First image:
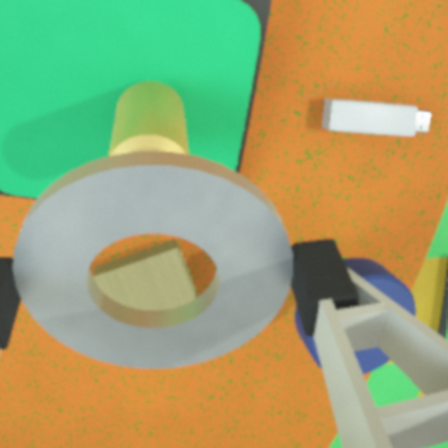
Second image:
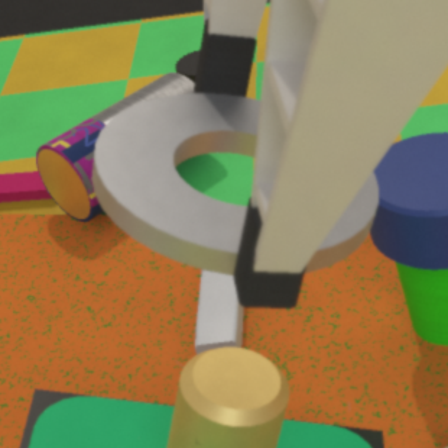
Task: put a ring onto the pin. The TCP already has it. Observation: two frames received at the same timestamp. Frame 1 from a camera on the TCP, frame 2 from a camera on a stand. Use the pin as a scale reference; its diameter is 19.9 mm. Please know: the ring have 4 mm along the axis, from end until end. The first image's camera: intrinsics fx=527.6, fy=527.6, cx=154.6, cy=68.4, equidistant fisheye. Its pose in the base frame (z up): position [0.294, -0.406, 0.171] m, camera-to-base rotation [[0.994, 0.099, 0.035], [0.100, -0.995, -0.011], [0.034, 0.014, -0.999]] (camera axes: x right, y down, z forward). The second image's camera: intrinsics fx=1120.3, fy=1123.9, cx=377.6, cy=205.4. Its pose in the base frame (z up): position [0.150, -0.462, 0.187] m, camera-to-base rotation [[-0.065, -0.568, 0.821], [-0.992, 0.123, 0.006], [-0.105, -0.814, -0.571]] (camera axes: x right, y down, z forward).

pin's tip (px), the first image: [148, 176]
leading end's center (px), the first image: [153, 267]
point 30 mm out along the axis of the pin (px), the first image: [146, 259]
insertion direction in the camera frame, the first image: [0.00, -0.34, 0.94]
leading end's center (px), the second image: [236, 189]
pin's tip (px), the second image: [237, 377]
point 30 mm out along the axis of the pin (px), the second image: [266, 244]
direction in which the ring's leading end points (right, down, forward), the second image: [-0.23, 0.81, 0.54]
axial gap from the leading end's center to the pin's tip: 39 mm
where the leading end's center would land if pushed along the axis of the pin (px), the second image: [200, 370]
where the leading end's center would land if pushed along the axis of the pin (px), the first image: [153, 152]
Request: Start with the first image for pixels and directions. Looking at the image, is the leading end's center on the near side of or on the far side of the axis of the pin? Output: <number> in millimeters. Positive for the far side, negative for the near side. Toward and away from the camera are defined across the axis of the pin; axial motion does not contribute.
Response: -7
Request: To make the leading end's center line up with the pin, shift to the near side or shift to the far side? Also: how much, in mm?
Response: far side, 7 mm
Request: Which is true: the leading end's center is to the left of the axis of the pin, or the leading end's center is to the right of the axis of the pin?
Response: right
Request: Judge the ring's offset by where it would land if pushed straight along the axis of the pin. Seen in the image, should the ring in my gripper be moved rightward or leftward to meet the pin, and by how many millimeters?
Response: Leftward, 1 mm
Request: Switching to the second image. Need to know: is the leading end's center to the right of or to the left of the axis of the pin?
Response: left
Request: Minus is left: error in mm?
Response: -7 mm
